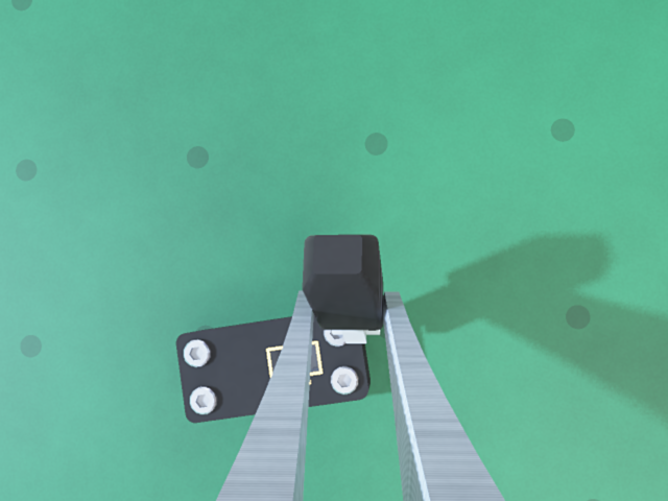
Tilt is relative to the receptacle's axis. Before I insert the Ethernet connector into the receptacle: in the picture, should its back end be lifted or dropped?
Dropped
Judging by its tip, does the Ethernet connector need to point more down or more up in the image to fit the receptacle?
up
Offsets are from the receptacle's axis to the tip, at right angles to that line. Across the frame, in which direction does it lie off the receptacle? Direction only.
right
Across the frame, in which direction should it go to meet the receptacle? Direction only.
left
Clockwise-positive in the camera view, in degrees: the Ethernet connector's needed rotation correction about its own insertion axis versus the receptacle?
-8.6°
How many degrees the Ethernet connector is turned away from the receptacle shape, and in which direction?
8.6° clockwise
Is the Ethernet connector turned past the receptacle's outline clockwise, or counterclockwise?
clockwise
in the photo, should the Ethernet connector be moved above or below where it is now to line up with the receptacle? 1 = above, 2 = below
2
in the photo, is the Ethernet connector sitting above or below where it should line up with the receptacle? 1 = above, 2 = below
1
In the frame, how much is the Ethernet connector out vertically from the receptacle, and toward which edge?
10 mm, toward the top edge
